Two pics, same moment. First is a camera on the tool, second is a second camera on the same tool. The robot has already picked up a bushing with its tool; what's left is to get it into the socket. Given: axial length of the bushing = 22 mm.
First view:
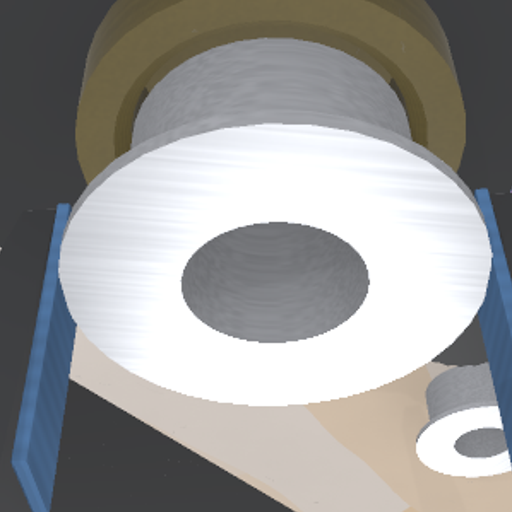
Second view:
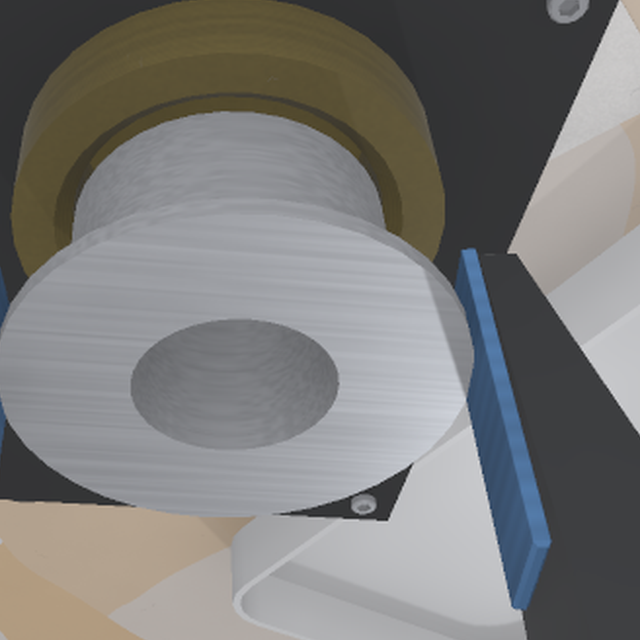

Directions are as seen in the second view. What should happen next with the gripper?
It's lined up and straight, so guide it straight in.
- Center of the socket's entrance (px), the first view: (270, 151)
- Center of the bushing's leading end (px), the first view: (271, 152)
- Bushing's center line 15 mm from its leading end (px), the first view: (273, 240)
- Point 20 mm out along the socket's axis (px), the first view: (275, 271)
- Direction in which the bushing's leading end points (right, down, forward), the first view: [-0.01, -0.72, 0.70]
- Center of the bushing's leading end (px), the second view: (228, 235)
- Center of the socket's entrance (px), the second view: (228, 234)
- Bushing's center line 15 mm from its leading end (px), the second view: (232, 335)
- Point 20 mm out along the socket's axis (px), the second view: (233, 372)
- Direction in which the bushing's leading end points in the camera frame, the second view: [-0.02, -0.72, 0.70]
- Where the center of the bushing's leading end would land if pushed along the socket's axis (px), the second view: (228, 234)
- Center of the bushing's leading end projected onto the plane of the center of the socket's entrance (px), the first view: (271, 151)
